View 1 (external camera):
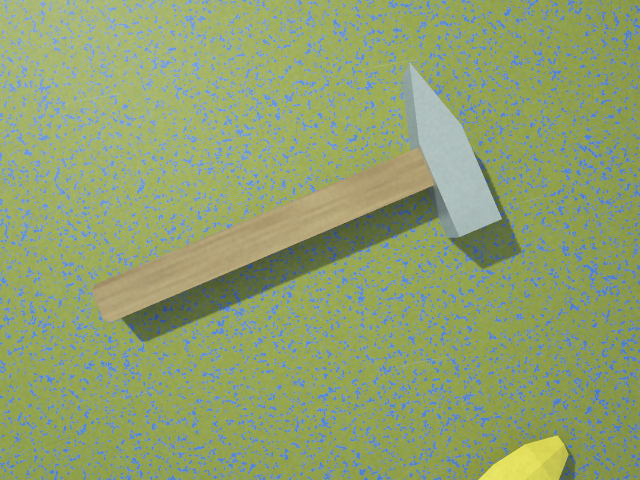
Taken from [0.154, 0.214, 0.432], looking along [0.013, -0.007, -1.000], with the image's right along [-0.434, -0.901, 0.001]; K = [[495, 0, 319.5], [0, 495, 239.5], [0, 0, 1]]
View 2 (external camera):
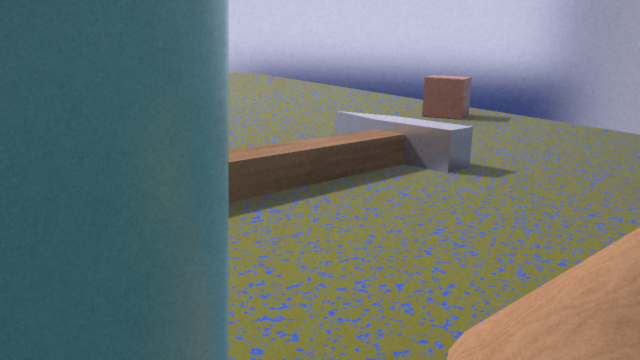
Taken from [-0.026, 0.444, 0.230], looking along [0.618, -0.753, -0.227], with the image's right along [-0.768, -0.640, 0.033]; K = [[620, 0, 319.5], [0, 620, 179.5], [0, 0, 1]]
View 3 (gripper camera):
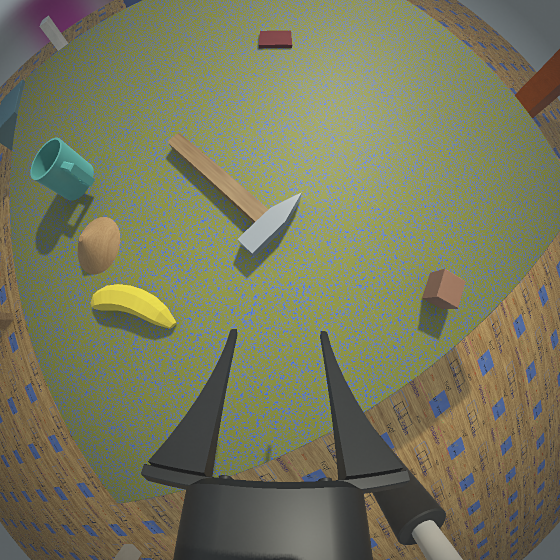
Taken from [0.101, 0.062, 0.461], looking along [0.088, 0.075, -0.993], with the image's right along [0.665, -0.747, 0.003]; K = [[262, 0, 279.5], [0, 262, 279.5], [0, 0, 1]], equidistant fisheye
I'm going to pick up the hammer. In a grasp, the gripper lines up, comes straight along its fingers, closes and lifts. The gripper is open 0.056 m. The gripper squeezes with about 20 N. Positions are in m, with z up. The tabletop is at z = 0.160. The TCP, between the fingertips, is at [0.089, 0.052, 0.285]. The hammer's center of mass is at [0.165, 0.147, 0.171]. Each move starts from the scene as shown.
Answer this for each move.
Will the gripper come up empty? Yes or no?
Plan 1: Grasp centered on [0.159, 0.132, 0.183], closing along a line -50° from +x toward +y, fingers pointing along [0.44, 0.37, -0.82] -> Yes
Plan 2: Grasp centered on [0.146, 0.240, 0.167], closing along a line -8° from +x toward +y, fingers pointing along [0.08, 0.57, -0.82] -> Yes
